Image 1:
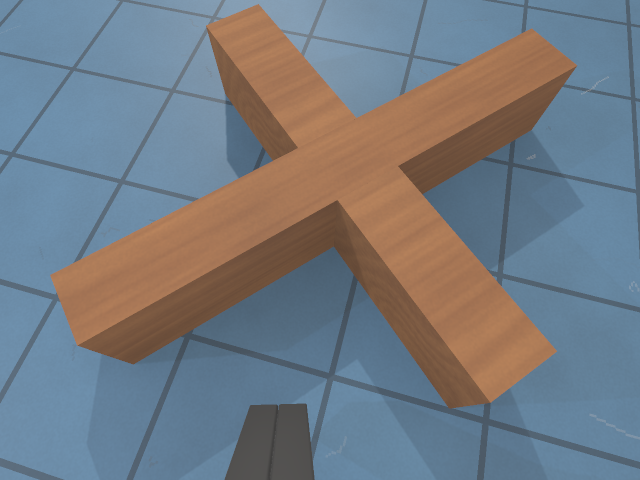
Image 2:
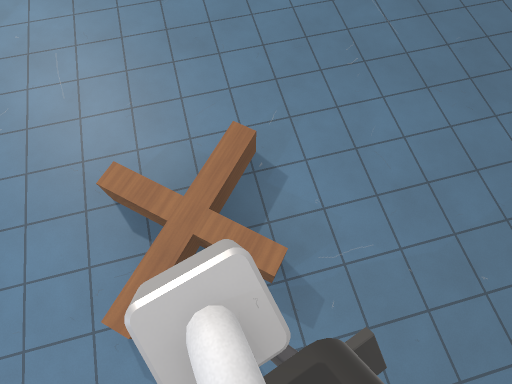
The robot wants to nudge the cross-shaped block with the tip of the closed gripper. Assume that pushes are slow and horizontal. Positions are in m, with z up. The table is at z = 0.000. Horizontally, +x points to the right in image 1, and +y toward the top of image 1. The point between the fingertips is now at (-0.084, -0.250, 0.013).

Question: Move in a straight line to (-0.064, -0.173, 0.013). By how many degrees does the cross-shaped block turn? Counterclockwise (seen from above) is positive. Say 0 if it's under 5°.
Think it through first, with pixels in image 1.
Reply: The push goes from (279, 422) to (350, 164).
In image 1, it goes mostly up.
The center of mass is at (344, 186).
The push's line passes through the center of mass.
Pushing up, through the center of mass, slides it with almost no turn.
Answer: 0
